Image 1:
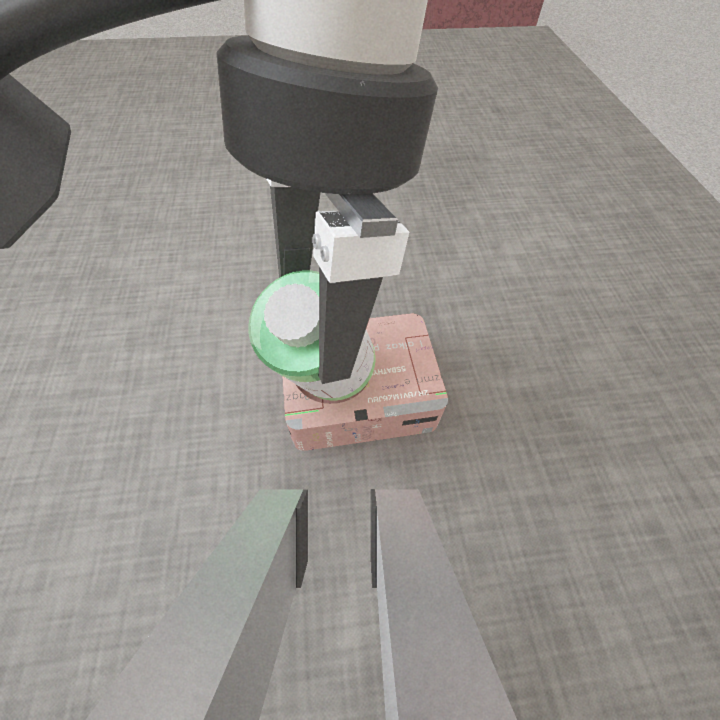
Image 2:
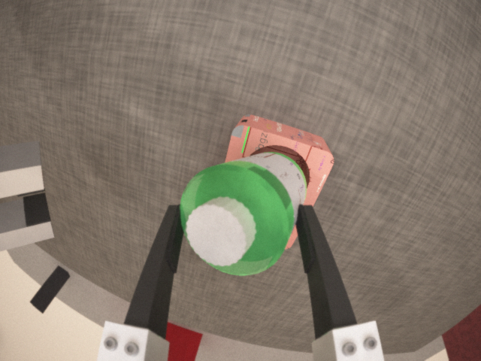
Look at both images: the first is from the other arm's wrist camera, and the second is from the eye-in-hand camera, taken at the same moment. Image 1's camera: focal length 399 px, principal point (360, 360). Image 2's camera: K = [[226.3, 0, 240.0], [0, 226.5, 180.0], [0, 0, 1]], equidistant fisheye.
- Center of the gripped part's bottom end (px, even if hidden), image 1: (335, 360)
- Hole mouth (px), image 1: (331, 368)
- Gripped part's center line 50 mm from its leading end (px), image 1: (316, 339)
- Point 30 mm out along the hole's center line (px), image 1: (329, 343)
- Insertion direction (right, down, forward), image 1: [-0.02, 0.54, 0.84]
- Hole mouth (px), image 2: (275, 177)
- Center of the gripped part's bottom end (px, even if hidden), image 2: (271, 187)
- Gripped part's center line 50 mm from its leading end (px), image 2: (250, 206)
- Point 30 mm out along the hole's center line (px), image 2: (274, 198)
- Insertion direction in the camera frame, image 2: [0.16, -0.48, 0.86]
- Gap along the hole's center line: 11.2 mm
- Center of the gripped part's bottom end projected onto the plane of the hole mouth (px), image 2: (272, 180)
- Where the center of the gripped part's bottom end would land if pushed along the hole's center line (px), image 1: (336, 369)
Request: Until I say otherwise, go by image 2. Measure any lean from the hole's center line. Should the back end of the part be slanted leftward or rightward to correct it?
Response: It should be slanted rightward.
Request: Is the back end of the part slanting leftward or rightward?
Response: It slants leftward.
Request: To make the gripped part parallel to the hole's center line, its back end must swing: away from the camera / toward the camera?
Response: Away
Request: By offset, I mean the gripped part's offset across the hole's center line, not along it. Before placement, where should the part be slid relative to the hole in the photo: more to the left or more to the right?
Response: It should be slid more to the right.
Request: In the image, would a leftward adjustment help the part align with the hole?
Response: No
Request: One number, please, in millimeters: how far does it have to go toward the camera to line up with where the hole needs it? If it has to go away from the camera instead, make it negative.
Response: +2.4 mm
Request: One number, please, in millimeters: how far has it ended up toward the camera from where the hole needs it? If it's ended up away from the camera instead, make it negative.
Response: -2.4 mm
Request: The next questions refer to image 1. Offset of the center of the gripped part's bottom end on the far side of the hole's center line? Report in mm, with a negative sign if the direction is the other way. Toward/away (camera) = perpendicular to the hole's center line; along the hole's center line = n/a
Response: -1.5
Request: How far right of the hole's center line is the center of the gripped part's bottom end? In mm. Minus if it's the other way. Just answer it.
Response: 3.0
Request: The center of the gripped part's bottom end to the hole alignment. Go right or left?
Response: Left
